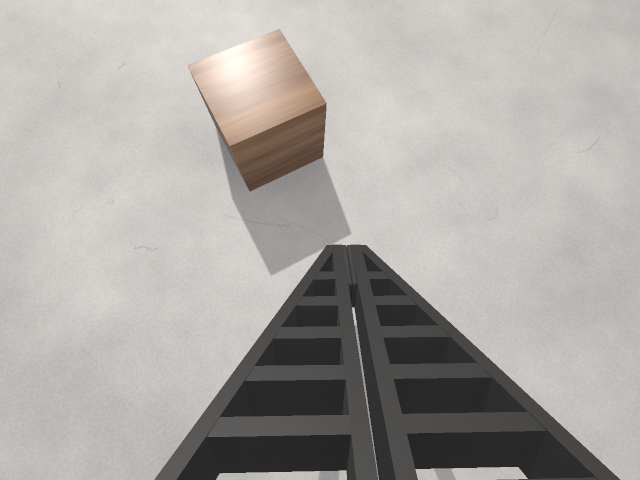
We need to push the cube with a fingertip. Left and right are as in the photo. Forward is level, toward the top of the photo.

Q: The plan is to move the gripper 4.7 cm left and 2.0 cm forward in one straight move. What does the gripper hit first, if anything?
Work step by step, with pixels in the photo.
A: Path of the gripper's tip: (345, 256) to (204, 197)
Height above the table: 2.1 cm to 2.1 cm
Nothing is in the way.
Answer: Nothing
